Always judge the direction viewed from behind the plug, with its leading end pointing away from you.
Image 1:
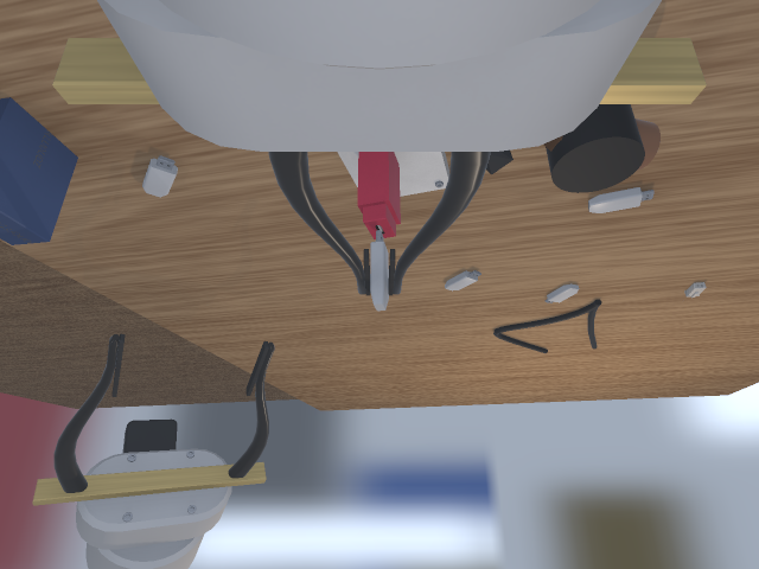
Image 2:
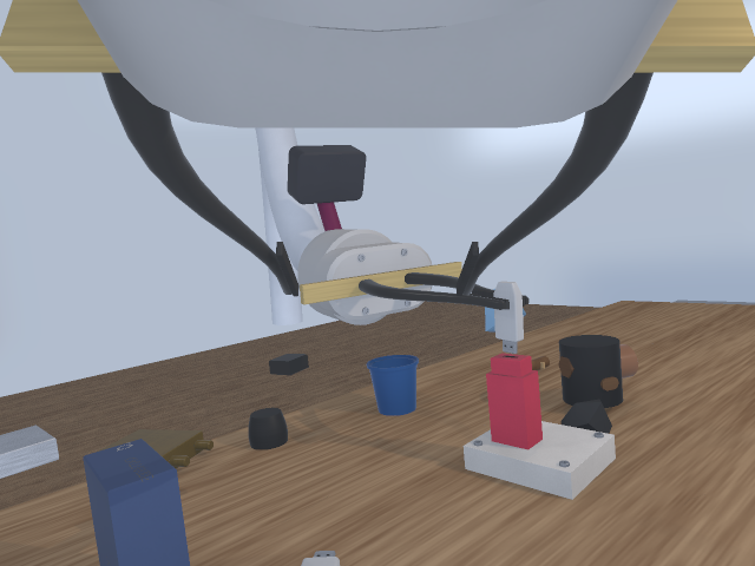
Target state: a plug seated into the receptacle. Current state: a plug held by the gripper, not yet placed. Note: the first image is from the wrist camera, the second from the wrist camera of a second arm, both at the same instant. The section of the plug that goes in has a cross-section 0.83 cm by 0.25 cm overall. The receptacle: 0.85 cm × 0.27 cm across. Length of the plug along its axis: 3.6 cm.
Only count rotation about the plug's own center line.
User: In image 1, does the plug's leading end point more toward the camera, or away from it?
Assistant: away
